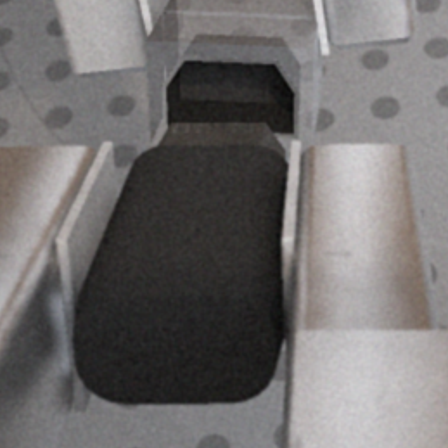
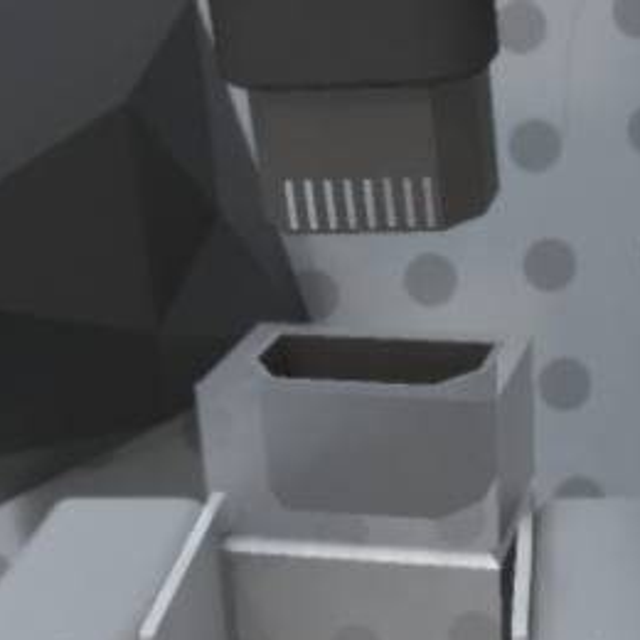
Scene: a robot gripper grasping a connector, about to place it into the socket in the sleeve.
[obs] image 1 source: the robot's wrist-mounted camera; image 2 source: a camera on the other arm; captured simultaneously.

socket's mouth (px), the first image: (230, 97)
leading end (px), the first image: (220, 157)
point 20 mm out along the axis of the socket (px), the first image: (208, 160)
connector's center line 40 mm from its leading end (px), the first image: (183, 314)
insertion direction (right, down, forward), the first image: [0.04, -0.45, 0.89]
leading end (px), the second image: (378, 214)
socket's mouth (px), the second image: (370, 359)
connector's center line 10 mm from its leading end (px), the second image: (362, 77)
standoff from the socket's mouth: 10.0 mm
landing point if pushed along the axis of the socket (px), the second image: (386, 341)
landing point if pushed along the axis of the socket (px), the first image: (230, 126)
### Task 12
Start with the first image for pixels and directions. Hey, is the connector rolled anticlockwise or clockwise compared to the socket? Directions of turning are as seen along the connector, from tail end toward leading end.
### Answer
anticlockwise
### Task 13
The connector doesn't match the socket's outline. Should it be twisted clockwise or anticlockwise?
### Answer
clockwise
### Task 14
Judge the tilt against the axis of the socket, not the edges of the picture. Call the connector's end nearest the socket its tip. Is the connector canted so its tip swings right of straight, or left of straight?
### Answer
Left
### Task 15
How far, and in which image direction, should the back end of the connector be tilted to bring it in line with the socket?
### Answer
2° to the left
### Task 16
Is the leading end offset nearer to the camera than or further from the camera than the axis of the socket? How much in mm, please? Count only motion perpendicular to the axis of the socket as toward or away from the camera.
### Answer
further, 4.1 mm
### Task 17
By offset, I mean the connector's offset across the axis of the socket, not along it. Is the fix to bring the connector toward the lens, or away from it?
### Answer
Toward the lens, 4.1 mm.
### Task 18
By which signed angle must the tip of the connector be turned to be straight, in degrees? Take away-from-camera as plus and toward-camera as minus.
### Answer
-4°
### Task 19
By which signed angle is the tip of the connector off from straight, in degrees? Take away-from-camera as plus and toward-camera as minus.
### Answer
+4°
